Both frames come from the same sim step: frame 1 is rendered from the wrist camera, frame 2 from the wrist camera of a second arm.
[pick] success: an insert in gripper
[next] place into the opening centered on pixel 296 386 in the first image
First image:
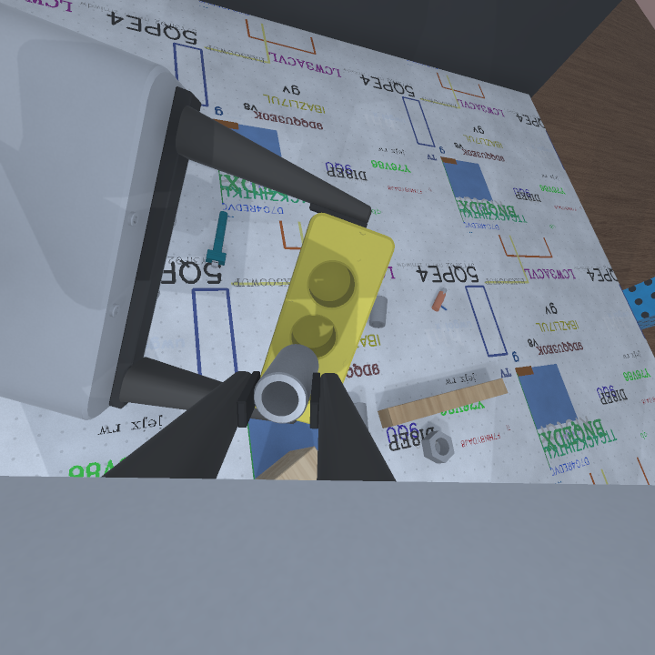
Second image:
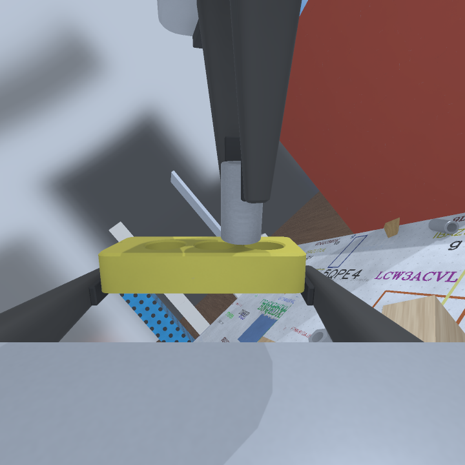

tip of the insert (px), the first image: (297, 365)
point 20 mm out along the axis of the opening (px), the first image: (296, 410)
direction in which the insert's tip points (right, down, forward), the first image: [0.09, -0.23, 0.97]
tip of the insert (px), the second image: (240, 237)
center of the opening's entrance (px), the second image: (263, 244)
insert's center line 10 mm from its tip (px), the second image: (241, 214)
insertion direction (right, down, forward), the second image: [0.00, 0.98, 0.19]
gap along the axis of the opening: 0.004 m
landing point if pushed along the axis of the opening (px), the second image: (240, 246)
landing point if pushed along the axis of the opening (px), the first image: (297, 361)
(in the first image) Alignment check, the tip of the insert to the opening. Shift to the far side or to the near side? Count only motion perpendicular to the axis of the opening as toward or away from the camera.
far side
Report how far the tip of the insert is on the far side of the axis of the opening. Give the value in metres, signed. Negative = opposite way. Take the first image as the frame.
-0.011
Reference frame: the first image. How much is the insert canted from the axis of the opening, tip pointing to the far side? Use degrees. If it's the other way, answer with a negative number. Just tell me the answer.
2
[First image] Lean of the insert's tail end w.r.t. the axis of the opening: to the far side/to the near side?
near side
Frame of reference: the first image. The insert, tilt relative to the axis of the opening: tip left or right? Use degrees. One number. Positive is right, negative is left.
10
